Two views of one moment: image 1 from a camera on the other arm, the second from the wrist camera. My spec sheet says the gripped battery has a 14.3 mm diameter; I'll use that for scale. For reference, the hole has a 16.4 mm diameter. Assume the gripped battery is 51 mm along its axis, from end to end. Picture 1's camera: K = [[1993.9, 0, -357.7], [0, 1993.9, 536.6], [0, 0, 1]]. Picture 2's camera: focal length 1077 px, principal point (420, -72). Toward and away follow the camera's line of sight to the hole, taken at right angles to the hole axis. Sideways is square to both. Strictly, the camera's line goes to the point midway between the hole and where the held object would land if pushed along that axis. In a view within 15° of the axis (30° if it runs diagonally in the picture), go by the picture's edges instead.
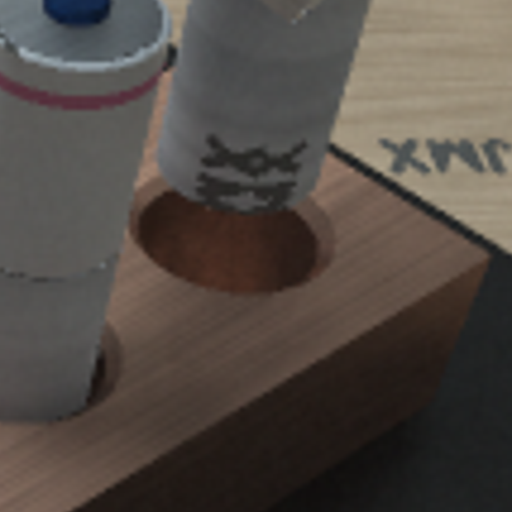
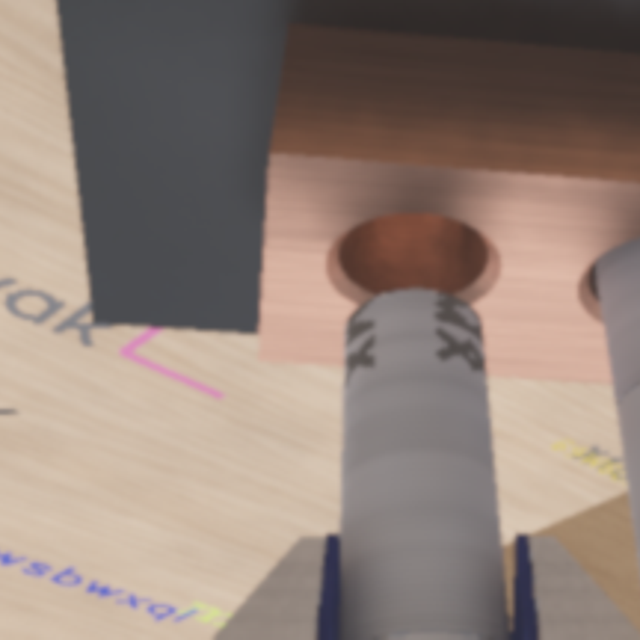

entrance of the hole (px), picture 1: (230, 227)
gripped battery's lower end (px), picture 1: (236, 166)
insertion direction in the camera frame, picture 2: [0.00, -0.62, 0.79]
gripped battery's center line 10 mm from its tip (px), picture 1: (259, 73)
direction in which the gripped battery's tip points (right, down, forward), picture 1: [0.02, 0.66, 0.75]
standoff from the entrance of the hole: 6.3 mm
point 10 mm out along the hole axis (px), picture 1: (255, 137)
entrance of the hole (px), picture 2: (413, 267)
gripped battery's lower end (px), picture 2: (413, 326)
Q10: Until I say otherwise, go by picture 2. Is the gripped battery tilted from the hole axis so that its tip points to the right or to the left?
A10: left
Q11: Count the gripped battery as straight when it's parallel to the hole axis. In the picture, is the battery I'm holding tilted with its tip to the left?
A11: Yes
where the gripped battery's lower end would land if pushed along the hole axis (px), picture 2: (413, 273)
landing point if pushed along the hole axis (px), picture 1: (220, 221)
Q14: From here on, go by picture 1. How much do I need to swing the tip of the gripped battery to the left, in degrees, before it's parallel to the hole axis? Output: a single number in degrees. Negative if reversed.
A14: 1
